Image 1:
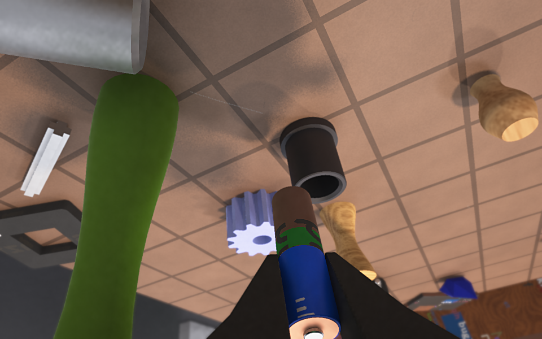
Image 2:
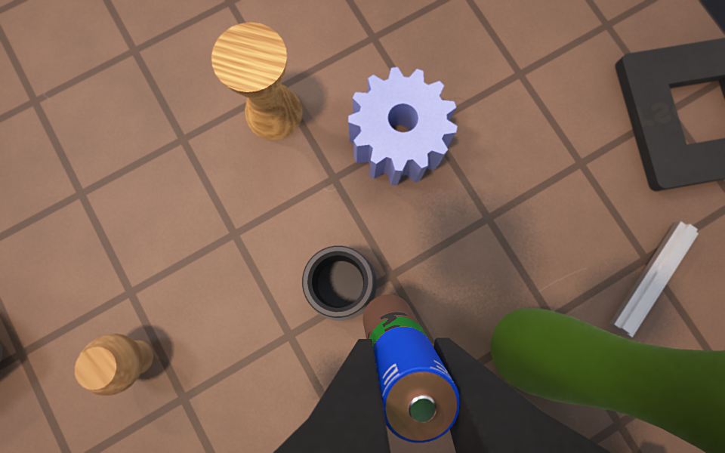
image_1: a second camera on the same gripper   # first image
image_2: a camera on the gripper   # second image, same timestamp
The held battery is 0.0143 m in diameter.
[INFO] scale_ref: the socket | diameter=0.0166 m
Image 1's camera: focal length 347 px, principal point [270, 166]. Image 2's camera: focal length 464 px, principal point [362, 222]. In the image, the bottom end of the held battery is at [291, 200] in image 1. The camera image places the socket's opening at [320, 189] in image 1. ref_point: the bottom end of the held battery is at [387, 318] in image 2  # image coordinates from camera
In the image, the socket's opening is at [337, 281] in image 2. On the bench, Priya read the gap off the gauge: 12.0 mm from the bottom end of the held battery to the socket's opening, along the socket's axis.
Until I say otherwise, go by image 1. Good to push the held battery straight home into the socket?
No. Tilt the held battery's rear end 16.0° away from the viewer, pivoting on its leading end. Move the held battery 12 mm to the right and 14 mm away from the viewer. Then guide it straight in.
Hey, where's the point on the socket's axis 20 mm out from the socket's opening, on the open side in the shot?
[330, 231]
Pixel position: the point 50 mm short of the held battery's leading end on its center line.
[313, 332]
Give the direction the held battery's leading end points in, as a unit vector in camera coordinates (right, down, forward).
[-0.06, -0.57, 0.82]
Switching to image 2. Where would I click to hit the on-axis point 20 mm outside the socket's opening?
[334, 278]
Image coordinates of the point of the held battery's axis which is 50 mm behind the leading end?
[421, 406]
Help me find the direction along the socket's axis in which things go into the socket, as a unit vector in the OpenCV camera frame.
[-0.01, 0.16, 0.99]
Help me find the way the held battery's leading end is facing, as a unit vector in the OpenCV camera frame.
[-0.07, -0.11, 0.99]
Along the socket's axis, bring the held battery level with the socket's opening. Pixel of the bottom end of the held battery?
[385, 317]
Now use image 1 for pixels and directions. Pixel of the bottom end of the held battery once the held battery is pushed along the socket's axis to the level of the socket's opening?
[286, 174]
